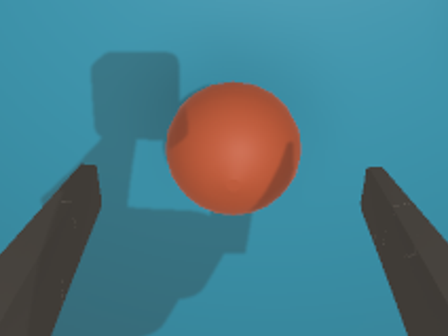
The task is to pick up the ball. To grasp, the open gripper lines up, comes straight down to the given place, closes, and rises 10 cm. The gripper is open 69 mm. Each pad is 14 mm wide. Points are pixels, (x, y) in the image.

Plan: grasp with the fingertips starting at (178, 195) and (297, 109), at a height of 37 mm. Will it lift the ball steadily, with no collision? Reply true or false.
true
